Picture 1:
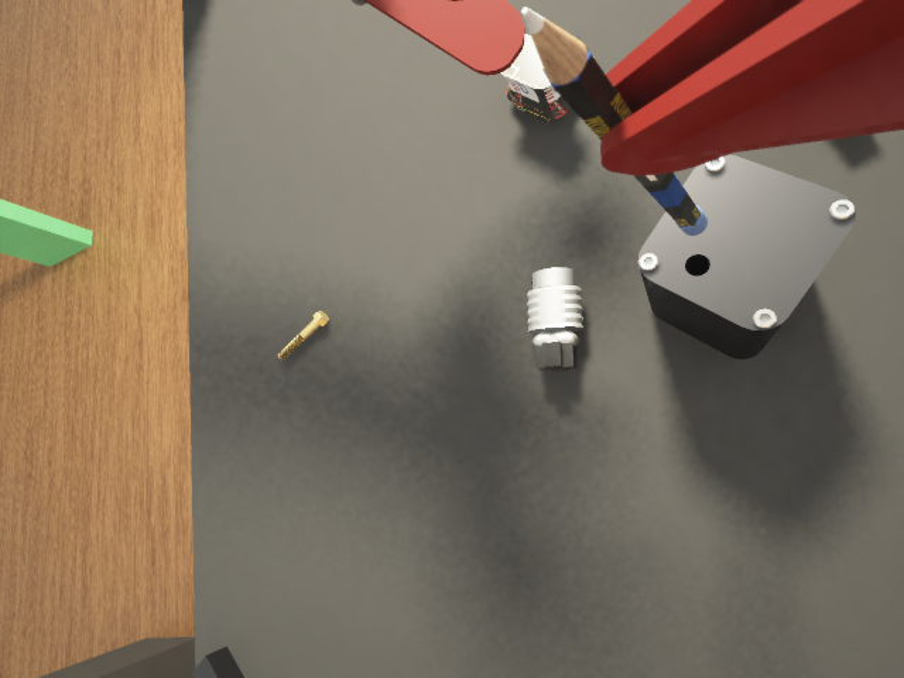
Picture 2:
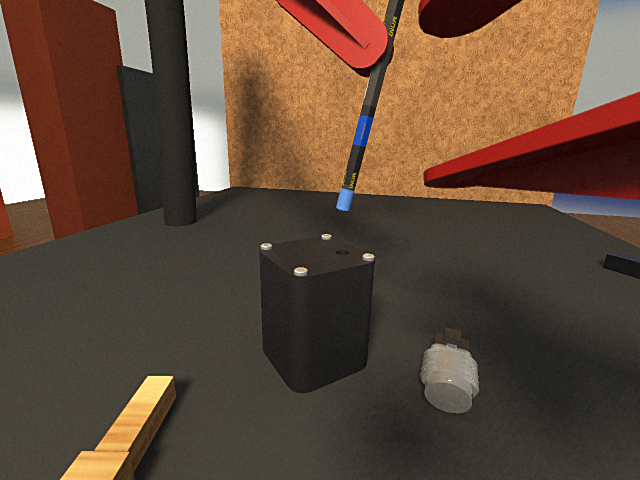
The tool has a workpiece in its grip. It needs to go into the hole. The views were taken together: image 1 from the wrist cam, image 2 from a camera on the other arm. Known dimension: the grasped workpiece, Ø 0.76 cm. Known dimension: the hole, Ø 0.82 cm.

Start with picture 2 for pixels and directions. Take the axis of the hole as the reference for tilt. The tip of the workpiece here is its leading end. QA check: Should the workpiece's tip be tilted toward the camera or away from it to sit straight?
The tip should be tilted 3° away from the camera.
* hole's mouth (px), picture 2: x=342, y=252
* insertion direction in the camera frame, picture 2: [-0.02, 0.95, 0.30]
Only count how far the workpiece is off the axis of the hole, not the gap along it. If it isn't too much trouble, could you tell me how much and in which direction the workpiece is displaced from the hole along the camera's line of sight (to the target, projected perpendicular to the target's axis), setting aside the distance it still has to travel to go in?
5.3 mm toward the camera
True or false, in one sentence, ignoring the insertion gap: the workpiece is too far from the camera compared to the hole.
False, it is not too far from the camera.
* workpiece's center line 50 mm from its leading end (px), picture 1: x=656, y=176
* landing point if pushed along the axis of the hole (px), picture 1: x=694, y=251
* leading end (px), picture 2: x=342, y=210
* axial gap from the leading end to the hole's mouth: 25.7 mm
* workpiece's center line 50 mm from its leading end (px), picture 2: x=367, y=114
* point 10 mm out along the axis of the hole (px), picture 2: x=343, y=236
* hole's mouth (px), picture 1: x=697, y=265
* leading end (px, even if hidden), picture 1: x=694, y=224
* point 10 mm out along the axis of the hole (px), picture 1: x=697, y=256
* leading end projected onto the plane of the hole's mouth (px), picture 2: x=340, y=255
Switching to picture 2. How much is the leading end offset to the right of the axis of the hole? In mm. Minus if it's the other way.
-1.1
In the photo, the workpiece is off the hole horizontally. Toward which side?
The left side
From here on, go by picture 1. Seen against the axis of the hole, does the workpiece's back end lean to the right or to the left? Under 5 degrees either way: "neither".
left
